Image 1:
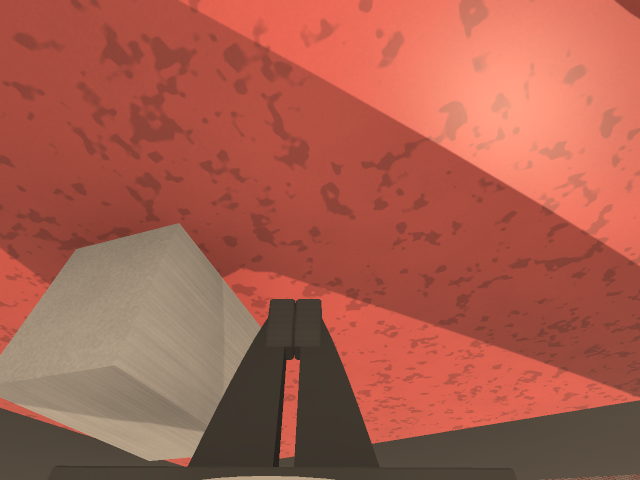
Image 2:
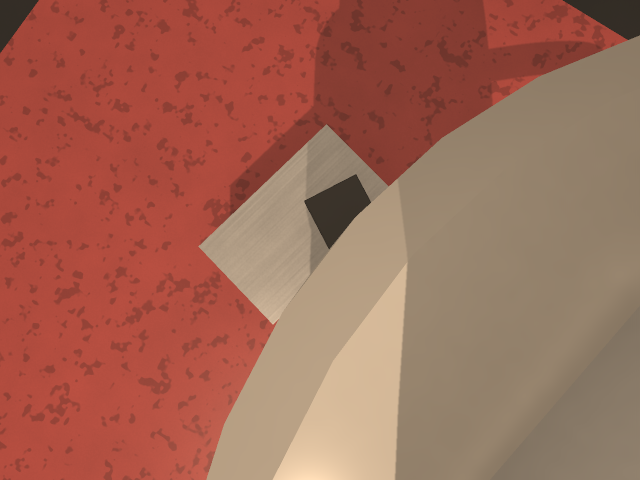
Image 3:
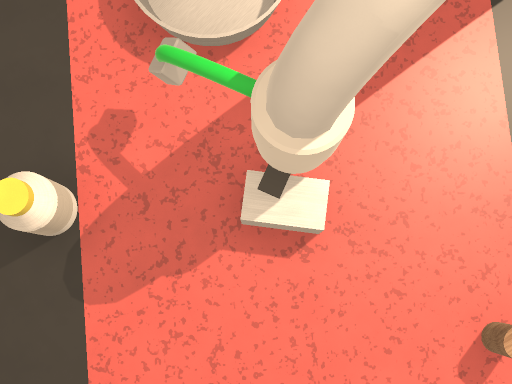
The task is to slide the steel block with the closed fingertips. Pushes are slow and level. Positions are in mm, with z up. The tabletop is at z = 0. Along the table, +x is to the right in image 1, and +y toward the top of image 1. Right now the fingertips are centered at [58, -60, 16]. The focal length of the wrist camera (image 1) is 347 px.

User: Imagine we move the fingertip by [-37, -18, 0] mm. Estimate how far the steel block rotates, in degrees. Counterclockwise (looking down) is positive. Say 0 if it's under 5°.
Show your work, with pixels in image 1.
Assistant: The push goes from [296, 306] to [207, 332].
In image 1, it goes mostly left.
The center of mass is at [162, 351]. Projected to the push's height, it's at [171, 328].
The push's line passes below the center of mass.
Pushing left, below the center of mass, turns it clockwise.
Answer: -17

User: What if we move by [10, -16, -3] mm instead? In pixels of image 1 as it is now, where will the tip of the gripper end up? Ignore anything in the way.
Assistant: [324, 324]
